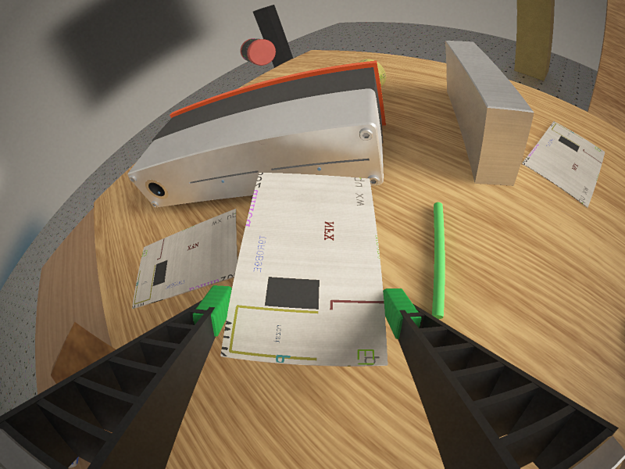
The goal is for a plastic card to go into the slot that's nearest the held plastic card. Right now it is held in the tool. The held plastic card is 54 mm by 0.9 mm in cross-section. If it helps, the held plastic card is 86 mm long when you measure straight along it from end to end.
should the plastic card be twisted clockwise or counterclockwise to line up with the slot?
counterclockwise

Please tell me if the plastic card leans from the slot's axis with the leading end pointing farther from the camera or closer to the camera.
farther

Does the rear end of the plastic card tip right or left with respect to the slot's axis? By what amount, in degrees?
right, 6°

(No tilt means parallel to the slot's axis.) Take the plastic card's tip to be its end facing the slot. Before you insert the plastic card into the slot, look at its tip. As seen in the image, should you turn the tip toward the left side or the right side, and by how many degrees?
The right side, 6 degrees

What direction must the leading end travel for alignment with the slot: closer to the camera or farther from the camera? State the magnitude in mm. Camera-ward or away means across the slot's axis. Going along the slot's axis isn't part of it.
farther, 3.6 mm

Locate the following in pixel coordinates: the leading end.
(314, 175)

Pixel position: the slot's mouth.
(317, 164)

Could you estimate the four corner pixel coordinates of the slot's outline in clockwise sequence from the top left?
(272, 168), (367, 158), (367, 160), (273, 170)

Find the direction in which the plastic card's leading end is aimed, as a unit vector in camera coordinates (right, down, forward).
[0.04, -0.81, 0.59]

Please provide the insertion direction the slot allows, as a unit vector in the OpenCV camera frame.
[0.16, -0.81, 0.57]

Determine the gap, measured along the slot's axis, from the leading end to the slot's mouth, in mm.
12.9 mm

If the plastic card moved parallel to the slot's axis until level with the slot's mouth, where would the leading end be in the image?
(318, 158)

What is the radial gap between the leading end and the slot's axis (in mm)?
3.6 mm
